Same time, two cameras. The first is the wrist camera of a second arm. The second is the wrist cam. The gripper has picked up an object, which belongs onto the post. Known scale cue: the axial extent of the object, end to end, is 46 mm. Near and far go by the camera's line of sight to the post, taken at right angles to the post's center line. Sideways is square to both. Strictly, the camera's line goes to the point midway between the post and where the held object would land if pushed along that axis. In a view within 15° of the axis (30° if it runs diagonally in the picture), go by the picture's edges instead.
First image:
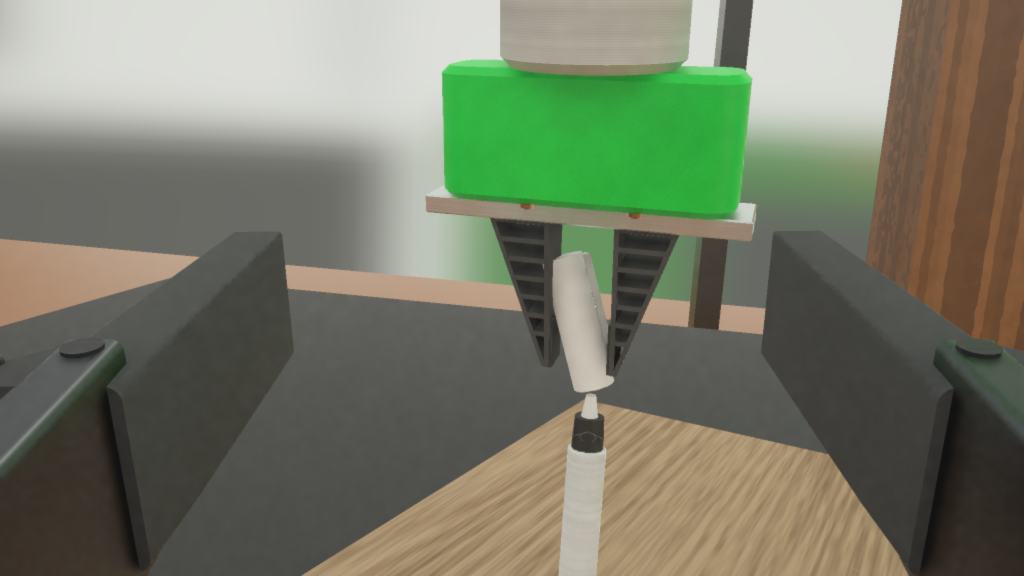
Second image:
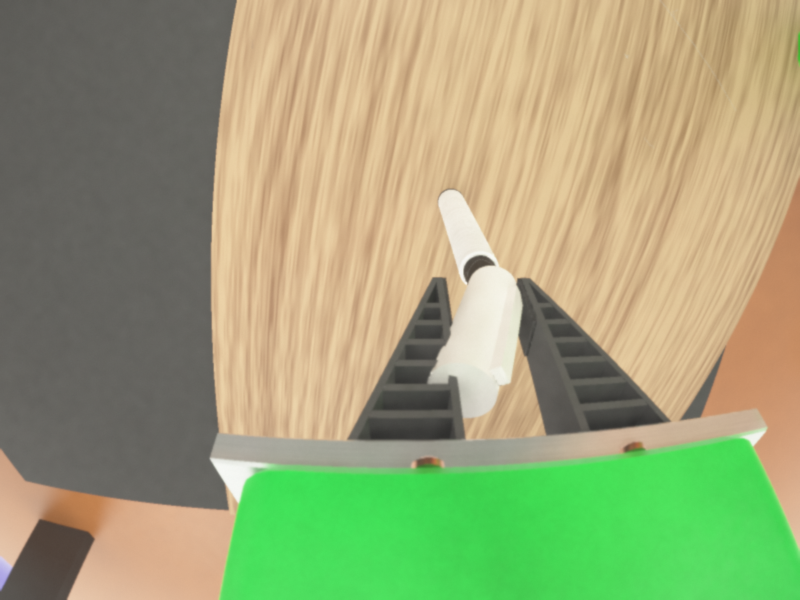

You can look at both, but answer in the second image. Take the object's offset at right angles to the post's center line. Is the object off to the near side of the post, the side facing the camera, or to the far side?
near

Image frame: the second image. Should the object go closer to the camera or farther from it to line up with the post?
Farther

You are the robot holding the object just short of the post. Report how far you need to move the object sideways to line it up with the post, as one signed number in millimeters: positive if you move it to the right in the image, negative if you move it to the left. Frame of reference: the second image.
-1.7 mm

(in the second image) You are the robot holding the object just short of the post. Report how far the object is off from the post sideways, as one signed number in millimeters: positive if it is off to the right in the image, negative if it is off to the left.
+1.7 mm
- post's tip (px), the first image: (591, 395)
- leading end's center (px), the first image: (594, 385)
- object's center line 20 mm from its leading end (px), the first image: (580, 329)
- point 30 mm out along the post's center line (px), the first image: (597, 308)
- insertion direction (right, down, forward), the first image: [-0.05, 0.98, 0.19]
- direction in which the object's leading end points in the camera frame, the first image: [0.25, 0.96, 0.11]
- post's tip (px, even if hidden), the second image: (489, 296)
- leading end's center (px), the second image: (492, 288)
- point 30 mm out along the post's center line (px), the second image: (512, 357)
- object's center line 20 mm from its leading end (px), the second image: (482, 324)
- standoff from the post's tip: 0.0022 m
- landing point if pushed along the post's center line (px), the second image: (491, 284)
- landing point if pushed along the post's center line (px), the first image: (593, 391)

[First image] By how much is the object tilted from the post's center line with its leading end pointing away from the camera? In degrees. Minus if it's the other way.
-3

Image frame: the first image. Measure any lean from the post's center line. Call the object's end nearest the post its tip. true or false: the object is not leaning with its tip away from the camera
true
